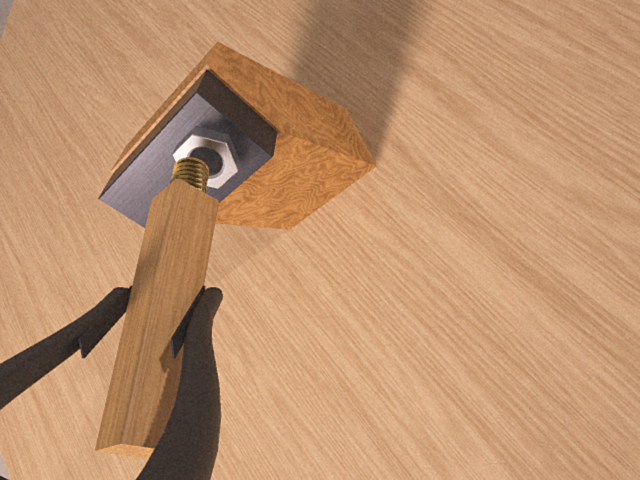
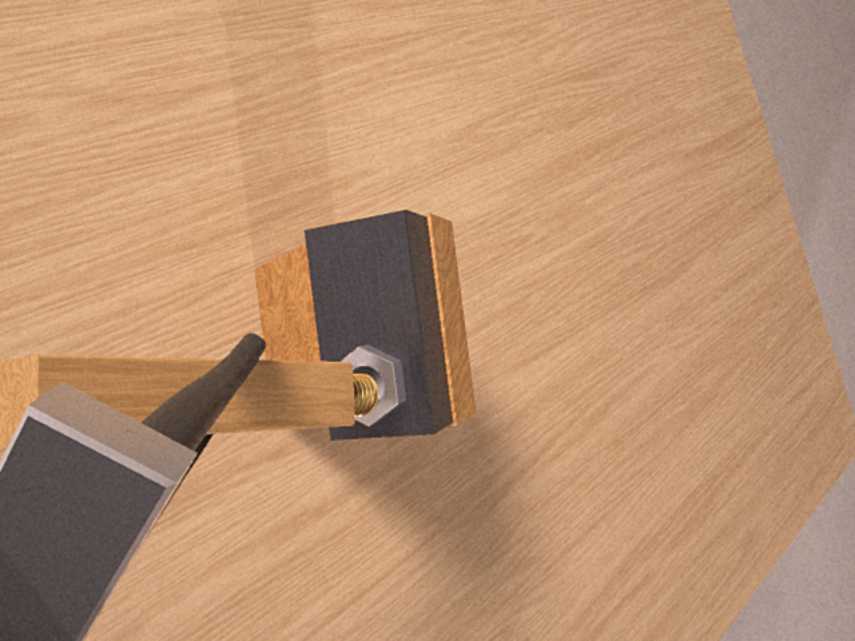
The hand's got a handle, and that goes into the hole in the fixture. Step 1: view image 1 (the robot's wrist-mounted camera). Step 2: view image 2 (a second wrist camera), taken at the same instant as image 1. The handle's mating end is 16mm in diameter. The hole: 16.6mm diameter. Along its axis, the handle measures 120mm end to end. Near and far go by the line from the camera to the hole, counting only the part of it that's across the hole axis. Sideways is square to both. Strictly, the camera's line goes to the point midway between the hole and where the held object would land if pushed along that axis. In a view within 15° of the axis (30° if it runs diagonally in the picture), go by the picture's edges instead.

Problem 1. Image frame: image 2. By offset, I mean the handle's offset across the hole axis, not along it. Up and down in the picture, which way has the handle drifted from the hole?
Down
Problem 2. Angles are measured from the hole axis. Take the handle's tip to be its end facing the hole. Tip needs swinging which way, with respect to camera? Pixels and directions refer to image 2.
Away from the camera.
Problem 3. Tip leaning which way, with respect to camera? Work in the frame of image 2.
Toward the camera.
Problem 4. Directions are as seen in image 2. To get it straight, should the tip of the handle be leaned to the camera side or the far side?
Lean it 8° to the far side.
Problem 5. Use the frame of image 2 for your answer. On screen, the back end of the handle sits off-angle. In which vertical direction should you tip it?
Down
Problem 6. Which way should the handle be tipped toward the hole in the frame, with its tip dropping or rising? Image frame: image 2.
rising
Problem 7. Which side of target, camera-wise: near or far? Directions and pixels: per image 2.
Near.
